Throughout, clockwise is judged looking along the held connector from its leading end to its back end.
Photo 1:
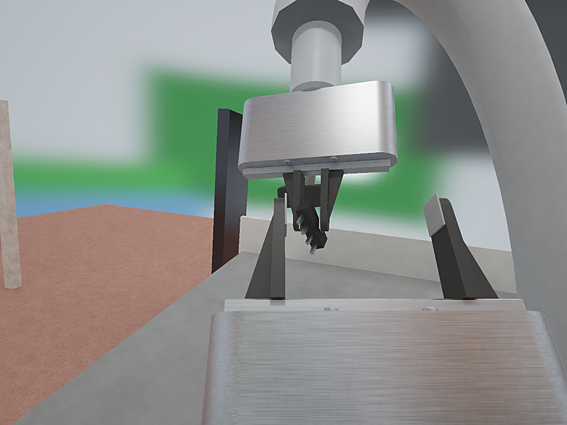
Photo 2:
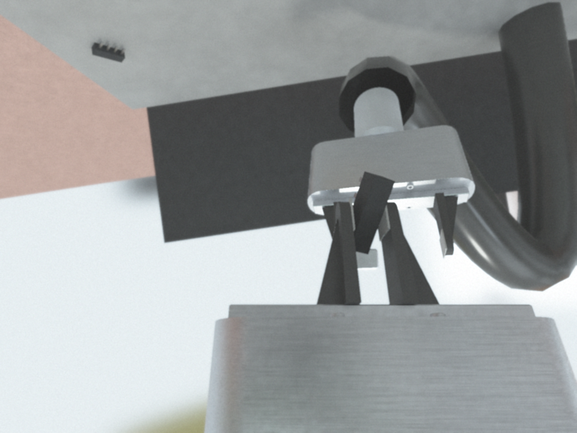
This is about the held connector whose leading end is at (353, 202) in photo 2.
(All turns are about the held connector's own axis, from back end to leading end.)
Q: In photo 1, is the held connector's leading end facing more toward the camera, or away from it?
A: Toward
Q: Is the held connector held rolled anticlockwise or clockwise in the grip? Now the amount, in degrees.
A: 16° anticlockwise
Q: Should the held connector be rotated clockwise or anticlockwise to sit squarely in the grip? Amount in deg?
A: 16° clockwise
